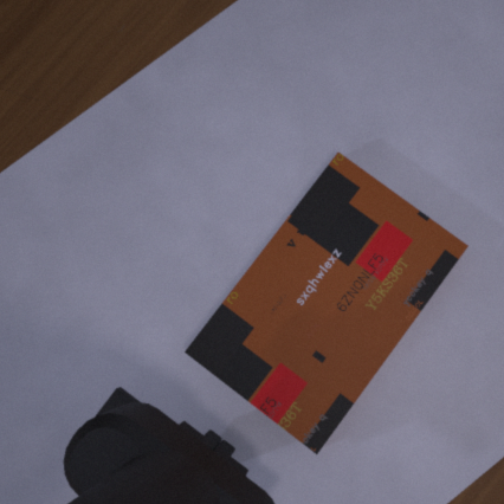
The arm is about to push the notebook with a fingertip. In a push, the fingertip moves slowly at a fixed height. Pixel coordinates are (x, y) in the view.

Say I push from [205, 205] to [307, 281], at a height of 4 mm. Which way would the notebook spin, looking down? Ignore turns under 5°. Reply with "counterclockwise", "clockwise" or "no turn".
no turn
